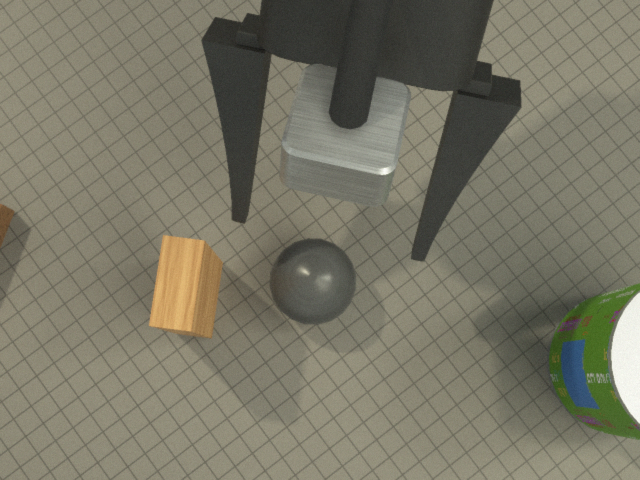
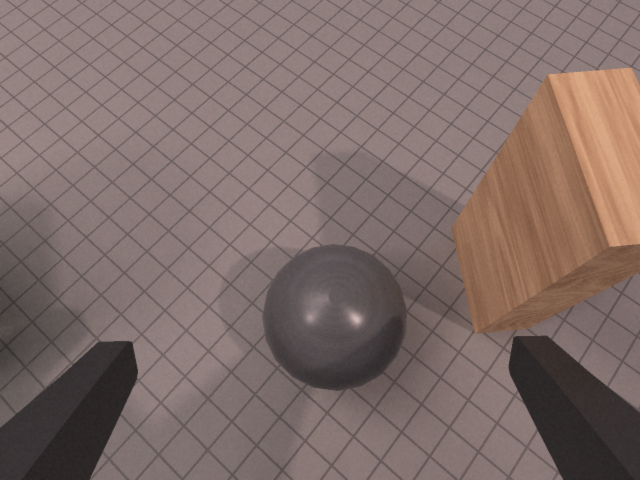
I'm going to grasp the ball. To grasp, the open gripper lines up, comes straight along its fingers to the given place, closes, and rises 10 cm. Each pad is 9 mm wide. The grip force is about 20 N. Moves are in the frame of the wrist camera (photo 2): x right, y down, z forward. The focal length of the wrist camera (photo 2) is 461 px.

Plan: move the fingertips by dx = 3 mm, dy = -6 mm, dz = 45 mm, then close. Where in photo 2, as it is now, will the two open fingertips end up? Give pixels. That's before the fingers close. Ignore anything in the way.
(204, 301) and (460, 298)

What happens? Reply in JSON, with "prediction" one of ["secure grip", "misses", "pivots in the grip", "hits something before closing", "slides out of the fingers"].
{"prediction": "secure grip"}
